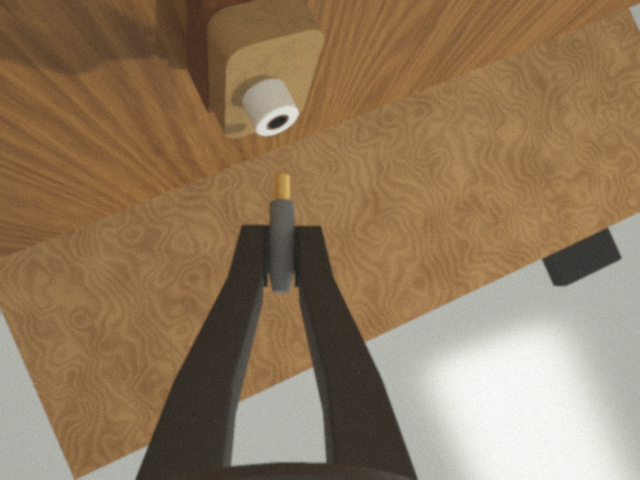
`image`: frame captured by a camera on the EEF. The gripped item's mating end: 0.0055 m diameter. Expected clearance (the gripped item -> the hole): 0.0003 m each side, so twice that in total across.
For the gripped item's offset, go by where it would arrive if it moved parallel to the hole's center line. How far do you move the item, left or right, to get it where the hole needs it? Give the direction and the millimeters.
6.6 mm right

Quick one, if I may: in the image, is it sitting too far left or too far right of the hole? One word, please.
left

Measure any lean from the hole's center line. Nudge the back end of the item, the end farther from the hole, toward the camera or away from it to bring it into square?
Away from it

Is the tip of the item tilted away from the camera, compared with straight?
Yes

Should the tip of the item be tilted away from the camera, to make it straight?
No

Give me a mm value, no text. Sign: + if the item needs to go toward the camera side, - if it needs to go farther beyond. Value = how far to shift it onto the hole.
20.8

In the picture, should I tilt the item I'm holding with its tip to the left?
Yes

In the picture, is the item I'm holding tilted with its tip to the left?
No

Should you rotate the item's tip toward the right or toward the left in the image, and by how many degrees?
Toward the left, 25°
